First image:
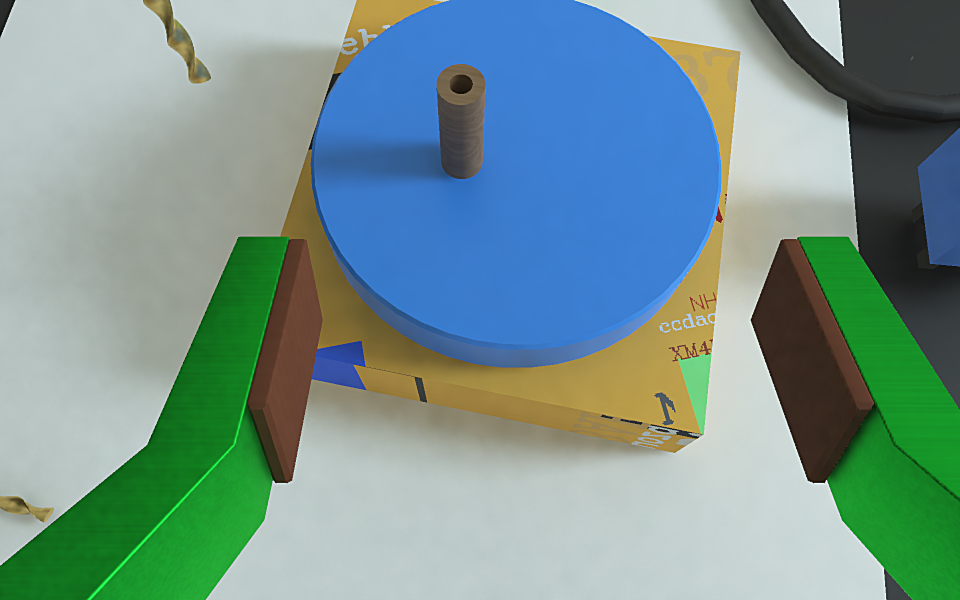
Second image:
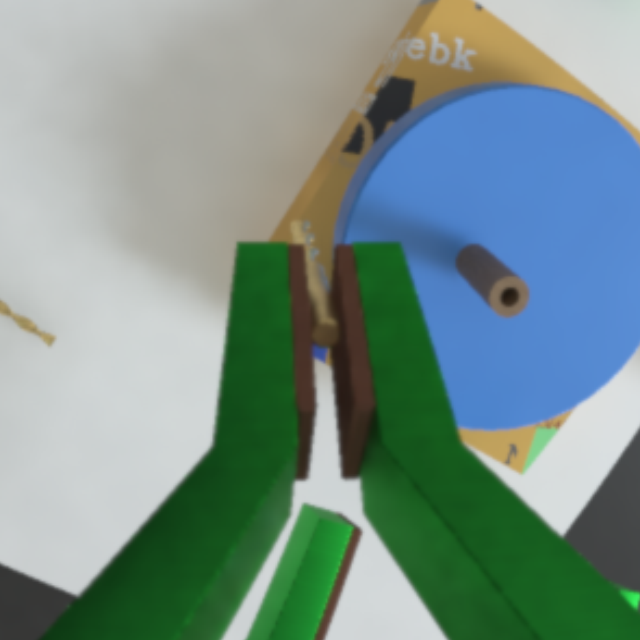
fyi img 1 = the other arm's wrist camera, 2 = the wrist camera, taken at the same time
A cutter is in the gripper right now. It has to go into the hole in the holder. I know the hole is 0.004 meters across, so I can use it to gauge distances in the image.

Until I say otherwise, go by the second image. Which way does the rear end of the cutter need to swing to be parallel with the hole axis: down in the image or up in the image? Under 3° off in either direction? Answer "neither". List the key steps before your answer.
Leading end at [300, 225]
50 mm back along its center line: [323, 326]
If it were straight, that would be at [332, 324]
The difference has a component of 2.0 px down in the image
At about 8.36 px/mm, that's 2.0 / 8.36 = 0.2 mm
Its rear end leans asin(0.2 / 50) = 0° that way
So: neither
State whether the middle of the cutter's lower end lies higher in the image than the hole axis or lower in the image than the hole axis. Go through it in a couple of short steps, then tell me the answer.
Leading end at [300, 225], hole at [509, 297]
Gap along the axis ≈ 2.0 mm
Pushed straight in, it lands at [299, 222]
Its miss has a component of 73.6 px up in the image
Scale that way ≈ 5.25 px/mm
Offset = 73.6 / 5.25 = 14.0 mm
So: higher
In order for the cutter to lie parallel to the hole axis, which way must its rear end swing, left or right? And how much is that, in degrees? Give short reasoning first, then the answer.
Leading end at [300, 225]
50 mm back along its center line: [323, 326]
If it were straight, that would be at [332, 324]
The difference has a component of 8.2 px left
At about 8.81 px/mm, that's 8.2 / 8.81 = 0.9 mm
Its rear end leans asin(0.9 / 50) = 1° that way, so its leading end points right
So: 1° right
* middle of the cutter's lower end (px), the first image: [200, 79]
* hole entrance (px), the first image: [460, 84]
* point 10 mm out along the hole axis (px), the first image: [460, 44]
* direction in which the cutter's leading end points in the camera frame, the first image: [0.01, 0.34, 0.94]
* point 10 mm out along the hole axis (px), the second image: [527, 314]
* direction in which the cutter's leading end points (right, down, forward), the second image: [0.01, -0.33, 0.95]
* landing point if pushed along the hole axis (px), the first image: [204, 86]
